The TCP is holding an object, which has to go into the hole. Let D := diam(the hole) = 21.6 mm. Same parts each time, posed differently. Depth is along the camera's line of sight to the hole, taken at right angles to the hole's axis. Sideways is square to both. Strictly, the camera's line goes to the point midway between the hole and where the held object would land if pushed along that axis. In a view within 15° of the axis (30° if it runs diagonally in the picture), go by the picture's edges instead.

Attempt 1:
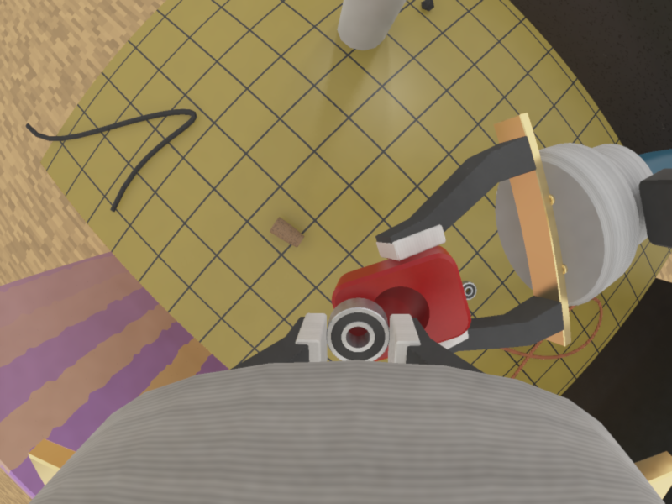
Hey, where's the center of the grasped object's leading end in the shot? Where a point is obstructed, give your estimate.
(358, 325)
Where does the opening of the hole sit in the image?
(399, 315)
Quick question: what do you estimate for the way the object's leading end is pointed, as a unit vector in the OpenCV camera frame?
[0.06, -0.21, 0.98]
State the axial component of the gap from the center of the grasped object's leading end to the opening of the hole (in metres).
0.003

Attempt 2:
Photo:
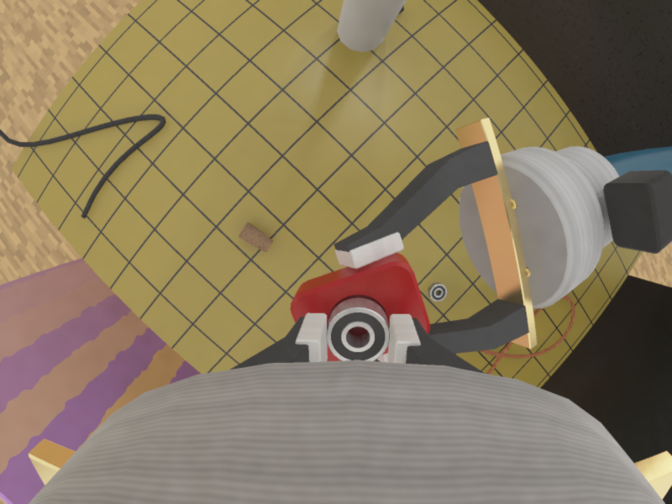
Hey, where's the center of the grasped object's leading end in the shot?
(358, 325)
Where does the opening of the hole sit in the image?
(358, 322)
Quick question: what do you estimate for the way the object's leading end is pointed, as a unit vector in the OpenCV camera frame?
[0.06, -0.21, 0.98]
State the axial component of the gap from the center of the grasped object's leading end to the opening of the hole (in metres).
0.003

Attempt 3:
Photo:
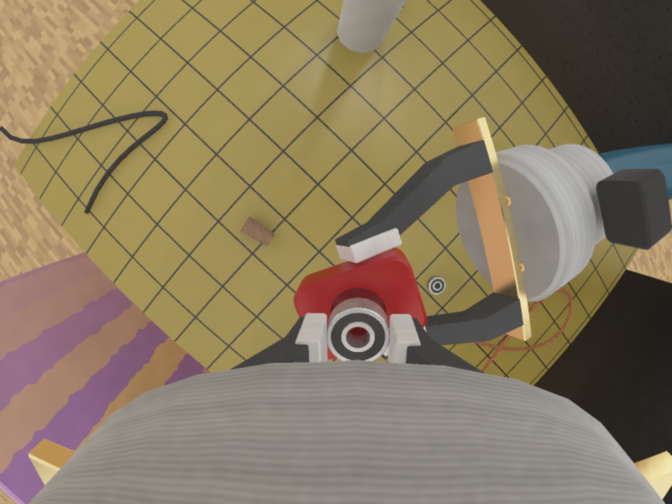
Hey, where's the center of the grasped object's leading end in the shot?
(358, 325)
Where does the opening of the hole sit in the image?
(358, 314)
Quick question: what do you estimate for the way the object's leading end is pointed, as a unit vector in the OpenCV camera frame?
[0.06, -0.22, 0.97]
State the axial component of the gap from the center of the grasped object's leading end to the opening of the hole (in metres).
0.010

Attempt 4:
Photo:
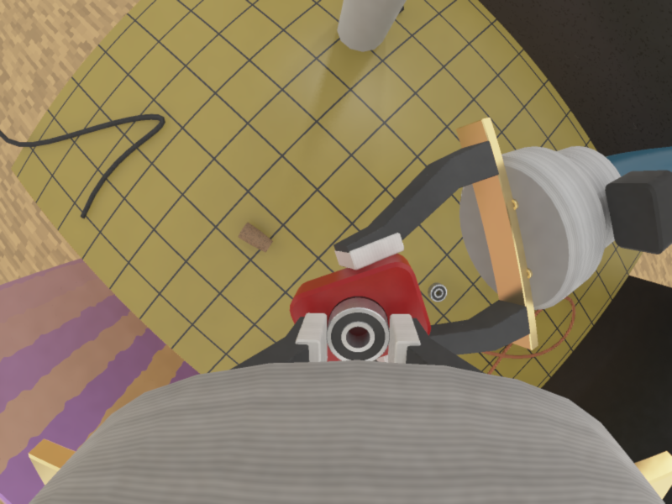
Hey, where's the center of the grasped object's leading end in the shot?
(358, 325)
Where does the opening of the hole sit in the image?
(358, 324)
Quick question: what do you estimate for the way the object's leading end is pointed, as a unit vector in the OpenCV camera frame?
[0.06, -0.21, 0.98]
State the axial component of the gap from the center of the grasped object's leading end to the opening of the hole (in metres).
0.001

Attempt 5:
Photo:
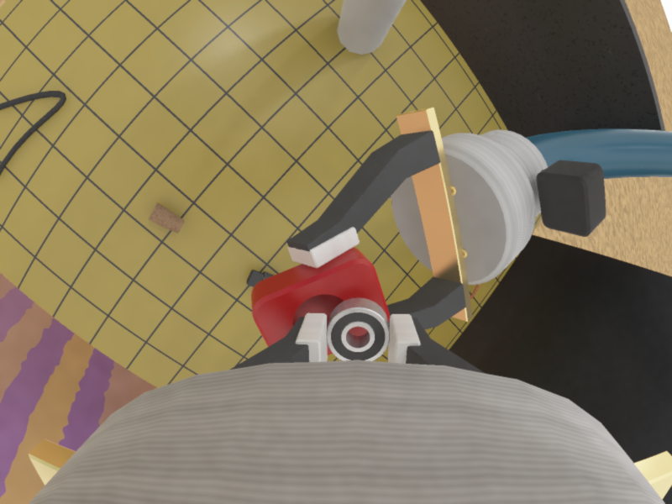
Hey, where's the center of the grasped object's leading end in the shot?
(358, 325)
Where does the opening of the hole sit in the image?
(322, 321)
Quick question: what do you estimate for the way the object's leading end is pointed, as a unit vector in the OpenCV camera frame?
[0.06, -0.21, 0.98]
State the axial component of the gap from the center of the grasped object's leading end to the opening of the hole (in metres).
0.006

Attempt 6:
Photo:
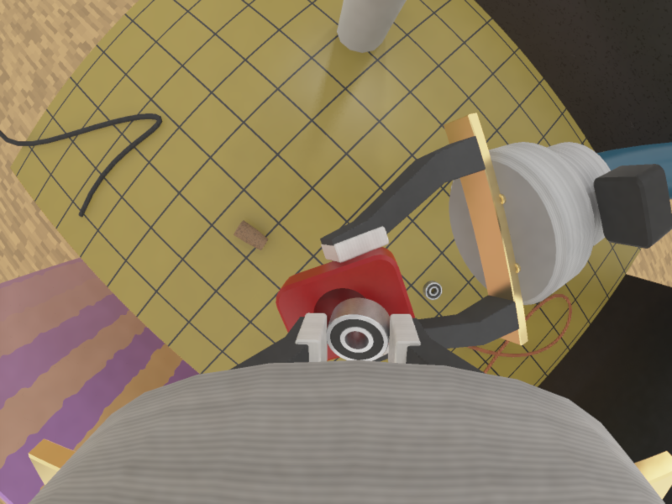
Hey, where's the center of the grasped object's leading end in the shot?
(360, 322)
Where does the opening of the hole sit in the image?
(342, 316)
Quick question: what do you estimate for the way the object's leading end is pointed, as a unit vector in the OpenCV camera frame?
[0.20, -0.45, 0.87]
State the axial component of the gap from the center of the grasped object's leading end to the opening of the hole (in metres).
0.004

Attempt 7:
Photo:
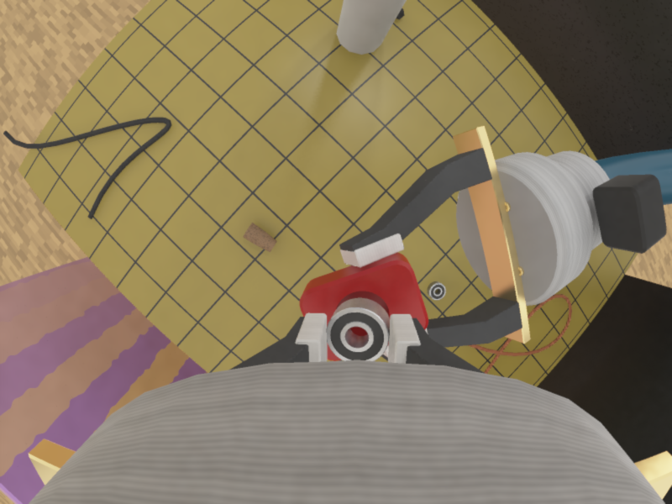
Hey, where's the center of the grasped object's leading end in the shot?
(361, 325)
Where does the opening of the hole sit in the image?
(362, 316)
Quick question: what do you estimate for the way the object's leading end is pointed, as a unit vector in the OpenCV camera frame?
[0.20, -0.21, 0.96]
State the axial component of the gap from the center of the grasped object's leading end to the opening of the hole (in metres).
0.014

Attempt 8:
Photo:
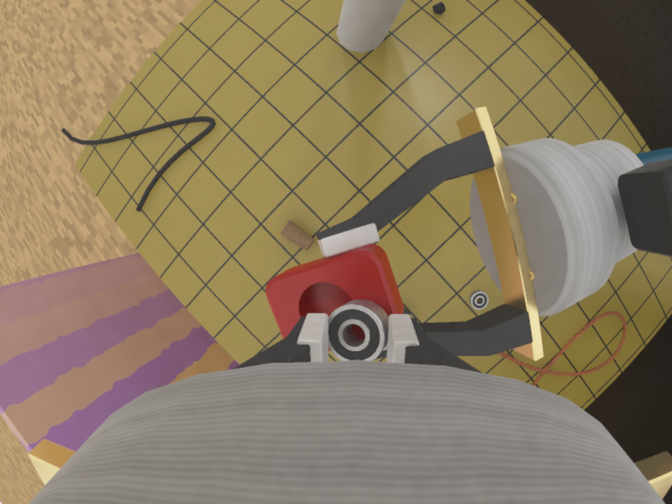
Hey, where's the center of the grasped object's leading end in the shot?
(362, 328)
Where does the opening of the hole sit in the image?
(326, 310)
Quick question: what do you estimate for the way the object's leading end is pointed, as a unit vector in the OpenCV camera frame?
[0.36, -0.05, 0.93]
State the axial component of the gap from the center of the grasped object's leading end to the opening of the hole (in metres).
0.002
